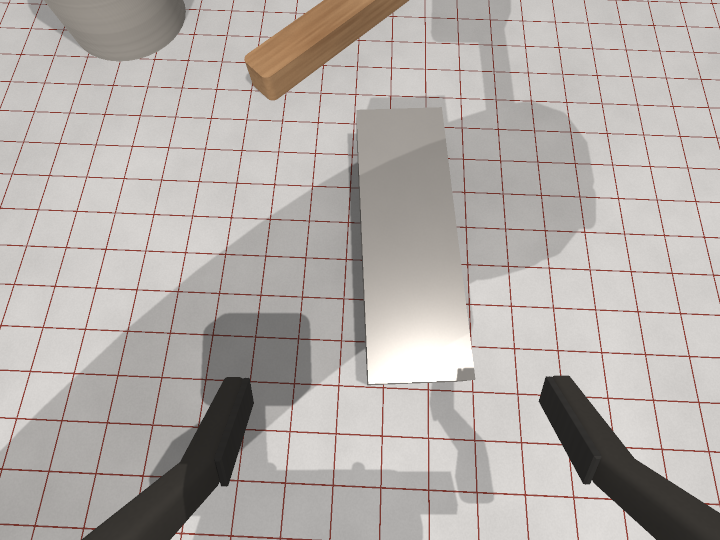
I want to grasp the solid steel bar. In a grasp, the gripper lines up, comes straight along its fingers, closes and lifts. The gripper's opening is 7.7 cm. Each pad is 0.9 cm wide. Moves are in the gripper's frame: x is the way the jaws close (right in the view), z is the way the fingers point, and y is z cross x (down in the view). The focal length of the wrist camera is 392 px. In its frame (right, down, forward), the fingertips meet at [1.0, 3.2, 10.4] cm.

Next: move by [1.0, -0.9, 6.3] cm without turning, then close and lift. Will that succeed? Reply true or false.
false
